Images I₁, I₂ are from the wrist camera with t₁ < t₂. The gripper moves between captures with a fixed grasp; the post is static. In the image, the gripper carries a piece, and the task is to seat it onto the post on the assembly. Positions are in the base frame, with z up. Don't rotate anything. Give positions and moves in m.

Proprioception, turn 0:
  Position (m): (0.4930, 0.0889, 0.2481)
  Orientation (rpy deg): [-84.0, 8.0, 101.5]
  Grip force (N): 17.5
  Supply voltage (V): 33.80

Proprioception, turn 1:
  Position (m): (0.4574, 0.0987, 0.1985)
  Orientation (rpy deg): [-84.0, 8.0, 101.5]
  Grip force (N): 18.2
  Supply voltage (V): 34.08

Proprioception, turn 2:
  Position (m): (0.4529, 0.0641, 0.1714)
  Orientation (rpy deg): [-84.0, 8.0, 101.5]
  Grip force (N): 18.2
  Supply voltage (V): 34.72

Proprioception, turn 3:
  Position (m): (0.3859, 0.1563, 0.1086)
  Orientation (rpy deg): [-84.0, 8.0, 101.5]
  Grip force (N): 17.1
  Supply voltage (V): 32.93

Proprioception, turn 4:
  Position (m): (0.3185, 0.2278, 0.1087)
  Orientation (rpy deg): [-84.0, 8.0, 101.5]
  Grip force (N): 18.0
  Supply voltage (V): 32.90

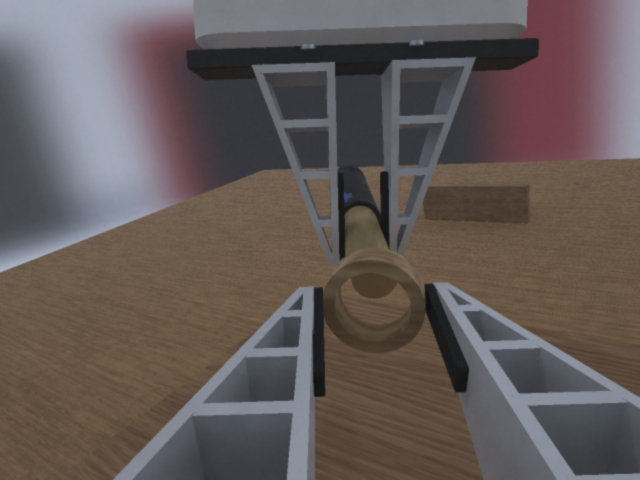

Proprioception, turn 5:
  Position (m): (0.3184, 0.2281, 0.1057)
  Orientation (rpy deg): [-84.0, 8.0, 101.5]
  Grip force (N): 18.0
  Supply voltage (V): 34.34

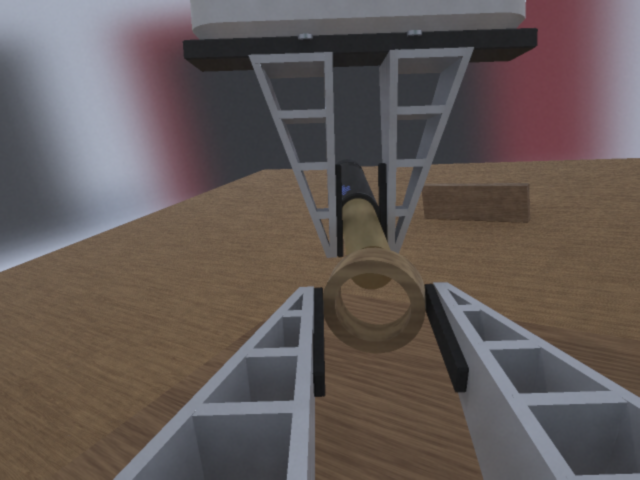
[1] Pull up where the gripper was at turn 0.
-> (0.4930, 0.0889, 0.2481)
